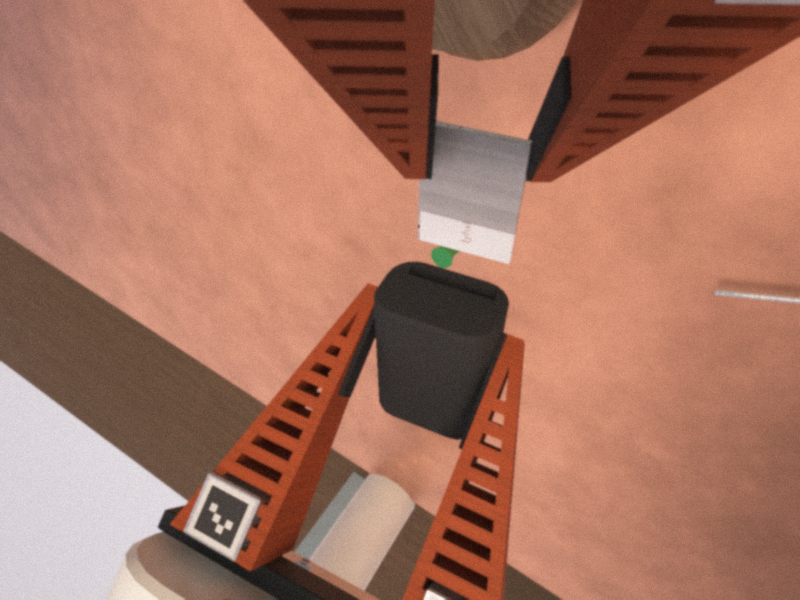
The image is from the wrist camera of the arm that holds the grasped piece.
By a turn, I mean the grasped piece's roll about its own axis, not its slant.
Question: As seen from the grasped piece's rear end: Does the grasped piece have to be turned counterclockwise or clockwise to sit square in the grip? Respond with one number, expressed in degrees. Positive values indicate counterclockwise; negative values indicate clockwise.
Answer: 21
